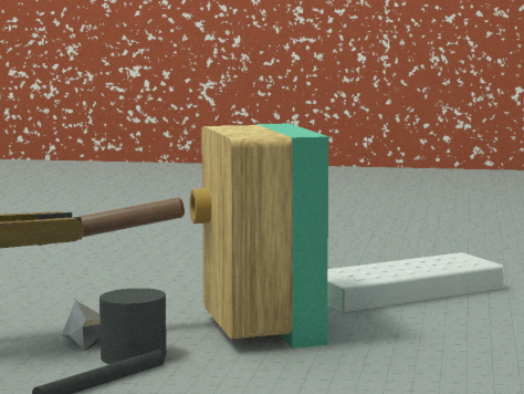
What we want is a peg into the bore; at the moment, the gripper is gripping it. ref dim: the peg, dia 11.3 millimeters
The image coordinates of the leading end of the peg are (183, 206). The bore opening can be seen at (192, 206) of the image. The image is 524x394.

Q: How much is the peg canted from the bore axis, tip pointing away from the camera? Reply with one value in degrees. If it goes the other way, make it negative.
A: -4
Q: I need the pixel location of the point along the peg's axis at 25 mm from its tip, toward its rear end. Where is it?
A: (136, 215)
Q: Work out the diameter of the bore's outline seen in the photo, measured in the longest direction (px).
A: 23
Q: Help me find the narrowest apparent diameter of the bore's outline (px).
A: 4
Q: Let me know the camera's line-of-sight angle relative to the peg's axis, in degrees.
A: 84
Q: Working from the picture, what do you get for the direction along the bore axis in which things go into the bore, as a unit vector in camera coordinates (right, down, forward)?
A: [0.92, -0.03, 0.40]
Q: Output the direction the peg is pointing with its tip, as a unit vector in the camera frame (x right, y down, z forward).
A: [0.92, -0.18, 0.34]
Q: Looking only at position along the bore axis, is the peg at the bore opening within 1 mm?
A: No
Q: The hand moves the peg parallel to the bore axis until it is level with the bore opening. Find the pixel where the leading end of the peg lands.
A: (192, 206)
